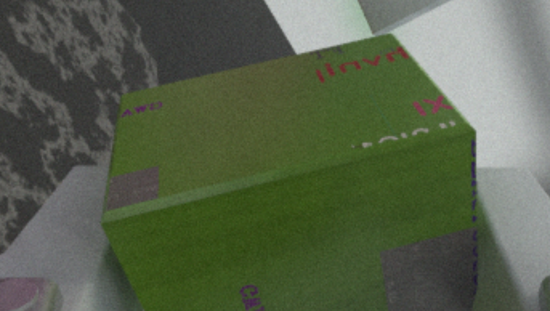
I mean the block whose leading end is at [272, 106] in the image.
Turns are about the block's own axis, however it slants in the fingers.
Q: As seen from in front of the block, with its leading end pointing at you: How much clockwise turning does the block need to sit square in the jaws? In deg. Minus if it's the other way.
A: 10
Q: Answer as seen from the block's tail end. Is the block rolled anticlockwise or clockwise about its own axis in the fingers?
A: clockwise
